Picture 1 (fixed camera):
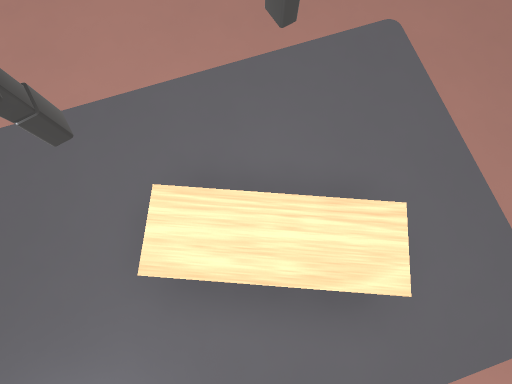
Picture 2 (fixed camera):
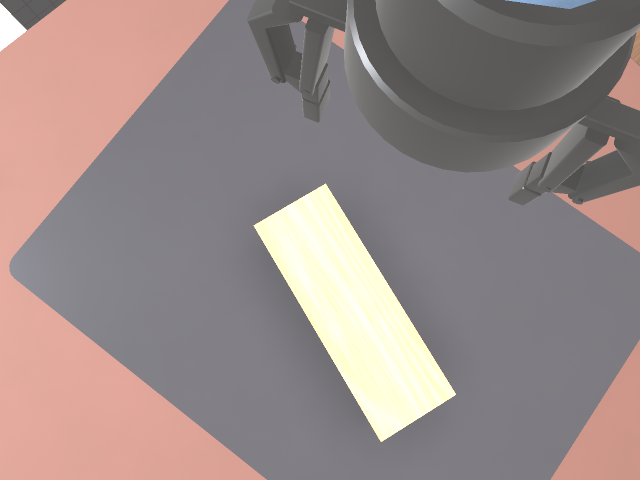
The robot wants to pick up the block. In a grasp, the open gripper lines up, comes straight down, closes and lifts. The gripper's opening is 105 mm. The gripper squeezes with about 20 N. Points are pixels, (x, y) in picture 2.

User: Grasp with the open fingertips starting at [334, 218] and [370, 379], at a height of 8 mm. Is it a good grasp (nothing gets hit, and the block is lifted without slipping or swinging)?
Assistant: No.
